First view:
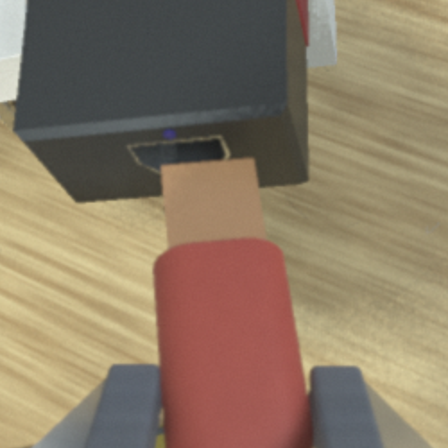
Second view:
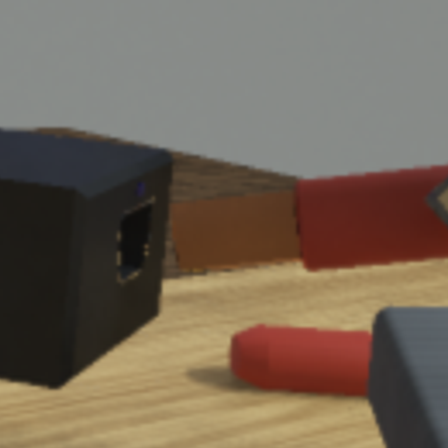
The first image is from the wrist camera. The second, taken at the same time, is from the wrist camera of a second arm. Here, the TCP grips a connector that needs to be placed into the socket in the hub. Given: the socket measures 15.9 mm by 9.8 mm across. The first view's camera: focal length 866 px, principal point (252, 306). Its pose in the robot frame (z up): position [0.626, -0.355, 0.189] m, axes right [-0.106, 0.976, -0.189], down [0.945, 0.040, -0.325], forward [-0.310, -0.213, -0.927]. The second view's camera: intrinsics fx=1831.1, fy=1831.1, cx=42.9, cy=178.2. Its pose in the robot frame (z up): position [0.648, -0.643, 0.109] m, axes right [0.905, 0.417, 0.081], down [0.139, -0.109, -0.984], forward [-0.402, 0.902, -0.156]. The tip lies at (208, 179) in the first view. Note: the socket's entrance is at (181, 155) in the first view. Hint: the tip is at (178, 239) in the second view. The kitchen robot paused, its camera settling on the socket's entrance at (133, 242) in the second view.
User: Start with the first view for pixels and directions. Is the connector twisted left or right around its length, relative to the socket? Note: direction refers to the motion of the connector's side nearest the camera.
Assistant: right

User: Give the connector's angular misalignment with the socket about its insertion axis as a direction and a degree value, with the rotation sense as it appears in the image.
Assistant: clockwise 12.1 deg

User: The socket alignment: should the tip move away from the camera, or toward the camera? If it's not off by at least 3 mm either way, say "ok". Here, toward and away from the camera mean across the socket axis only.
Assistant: ok

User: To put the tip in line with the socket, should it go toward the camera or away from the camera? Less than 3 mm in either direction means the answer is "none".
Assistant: none

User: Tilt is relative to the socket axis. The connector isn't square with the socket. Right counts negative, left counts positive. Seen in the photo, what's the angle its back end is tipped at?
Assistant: -5.9°

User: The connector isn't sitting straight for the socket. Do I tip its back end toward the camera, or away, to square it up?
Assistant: Away

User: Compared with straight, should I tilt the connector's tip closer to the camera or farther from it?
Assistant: Closer to the camera.

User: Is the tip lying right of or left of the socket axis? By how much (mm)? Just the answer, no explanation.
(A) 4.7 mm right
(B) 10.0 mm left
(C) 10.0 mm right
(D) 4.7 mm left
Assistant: A

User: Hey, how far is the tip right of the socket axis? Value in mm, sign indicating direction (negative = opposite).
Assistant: +4.7

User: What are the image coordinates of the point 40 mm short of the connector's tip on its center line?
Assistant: (233, 385)

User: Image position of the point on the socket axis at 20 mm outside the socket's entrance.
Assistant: (178, 261)

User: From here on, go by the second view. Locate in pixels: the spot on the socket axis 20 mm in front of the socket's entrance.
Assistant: (270, 261)

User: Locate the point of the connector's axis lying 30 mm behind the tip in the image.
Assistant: (386, 218)

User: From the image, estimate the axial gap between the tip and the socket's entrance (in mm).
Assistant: 5.3 mm

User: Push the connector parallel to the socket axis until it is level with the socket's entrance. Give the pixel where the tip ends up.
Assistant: (143, 234)

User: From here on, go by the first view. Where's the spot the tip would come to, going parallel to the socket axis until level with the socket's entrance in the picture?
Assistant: (209, 152)
